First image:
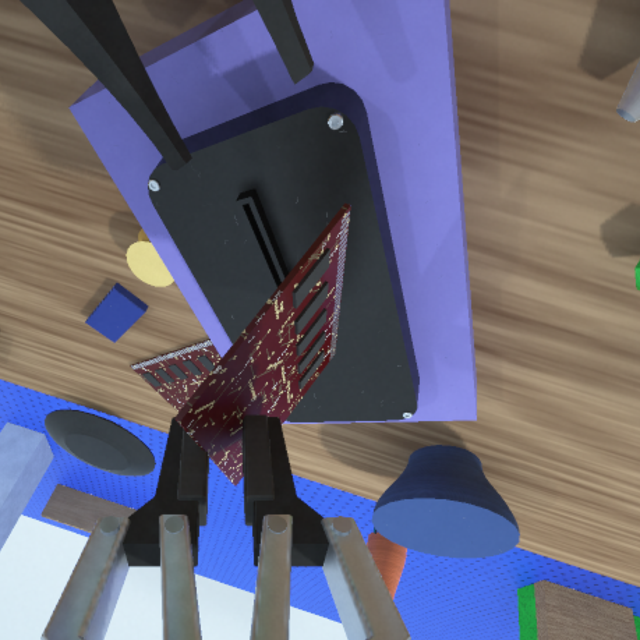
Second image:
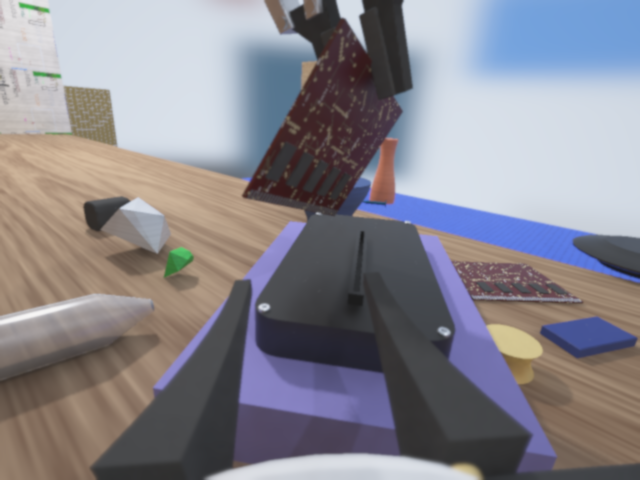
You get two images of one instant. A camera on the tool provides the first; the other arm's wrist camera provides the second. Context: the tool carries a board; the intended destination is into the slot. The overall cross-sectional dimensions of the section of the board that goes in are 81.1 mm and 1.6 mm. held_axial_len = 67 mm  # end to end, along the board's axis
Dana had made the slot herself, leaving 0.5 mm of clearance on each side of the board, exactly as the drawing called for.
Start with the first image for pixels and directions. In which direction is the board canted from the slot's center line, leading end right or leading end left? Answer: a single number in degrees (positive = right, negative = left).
20

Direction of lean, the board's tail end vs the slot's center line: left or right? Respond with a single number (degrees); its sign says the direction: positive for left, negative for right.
20

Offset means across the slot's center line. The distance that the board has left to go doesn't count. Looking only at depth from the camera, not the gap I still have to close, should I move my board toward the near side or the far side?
Toward the far side.

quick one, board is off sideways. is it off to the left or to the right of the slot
to the right

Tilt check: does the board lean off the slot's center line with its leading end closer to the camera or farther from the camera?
Closer

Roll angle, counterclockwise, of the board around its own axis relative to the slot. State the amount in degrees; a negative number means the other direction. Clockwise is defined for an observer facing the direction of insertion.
-24

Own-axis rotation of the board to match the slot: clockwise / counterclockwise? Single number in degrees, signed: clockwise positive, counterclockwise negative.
-24
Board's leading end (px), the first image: (339, 296)
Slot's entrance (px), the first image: (284, 296)
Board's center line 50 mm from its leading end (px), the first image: (246, 418)
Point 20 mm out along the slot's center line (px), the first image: (272, 330)
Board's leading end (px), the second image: (298, 208)
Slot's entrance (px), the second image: (360, 255)
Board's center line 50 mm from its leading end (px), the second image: (358, 111)
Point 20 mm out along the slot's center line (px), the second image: (364, 218)
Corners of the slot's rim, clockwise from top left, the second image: (360, 231), (364, 231), (359, 291), (353, 290)
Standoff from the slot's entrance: 26 mm
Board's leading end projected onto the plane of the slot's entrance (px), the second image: (296, 259)
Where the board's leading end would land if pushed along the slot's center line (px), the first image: (350, 248)
